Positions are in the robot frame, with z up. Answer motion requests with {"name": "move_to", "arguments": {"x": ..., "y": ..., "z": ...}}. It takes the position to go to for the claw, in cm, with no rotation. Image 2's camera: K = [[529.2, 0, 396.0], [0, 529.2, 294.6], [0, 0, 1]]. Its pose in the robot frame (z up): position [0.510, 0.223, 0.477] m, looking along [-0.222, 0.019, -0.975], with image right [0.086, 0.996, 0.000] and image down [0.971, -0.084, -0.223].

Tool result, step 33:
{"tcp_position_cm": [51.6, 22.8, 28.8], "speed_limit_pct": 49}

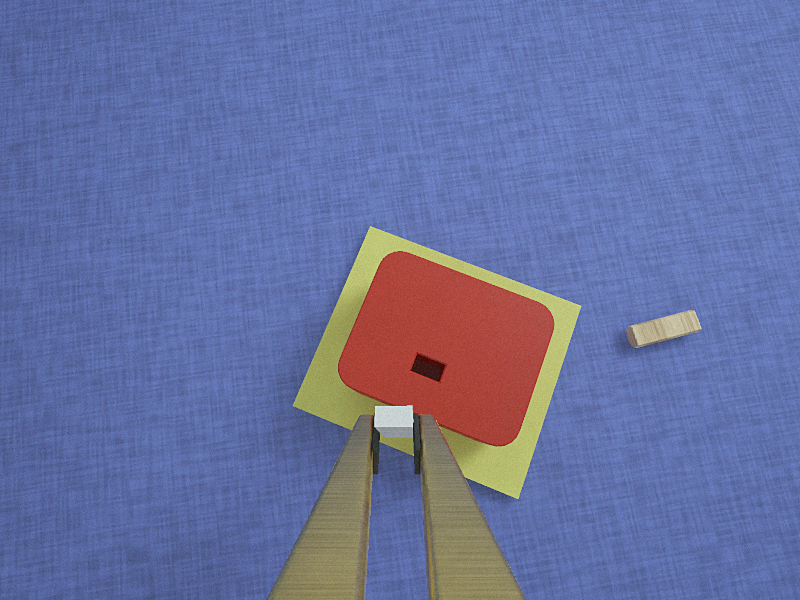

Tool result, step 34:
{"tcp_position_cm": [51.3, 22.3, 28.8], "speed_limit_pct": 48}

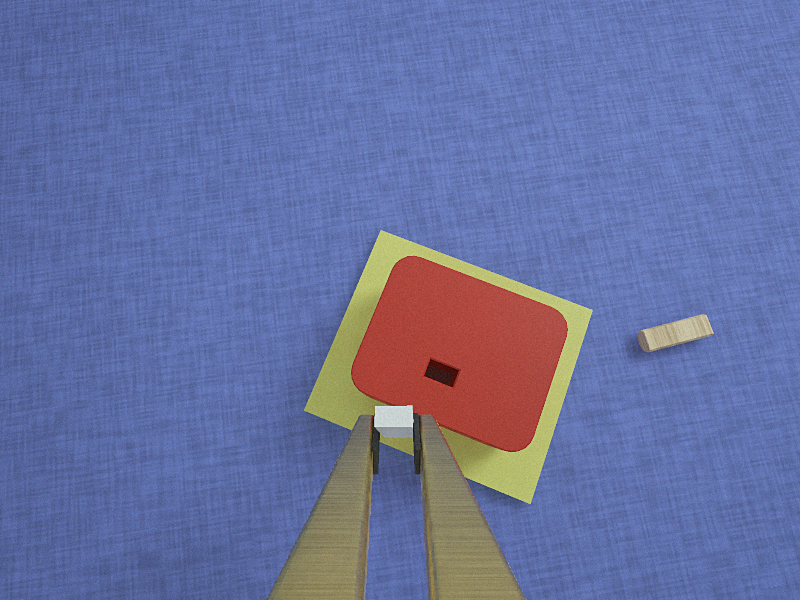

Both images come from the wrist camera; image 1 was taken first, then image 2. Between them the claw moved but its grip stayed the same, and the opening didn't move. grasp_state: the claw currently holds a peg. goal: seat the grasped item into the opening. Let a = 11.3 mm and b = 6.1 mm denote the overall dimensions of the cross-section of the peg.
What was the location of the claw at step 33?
[51.6, 22.8, 28.8]
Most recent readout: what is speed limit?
48%
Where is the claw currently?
[51.3, 22.3, 28.8]
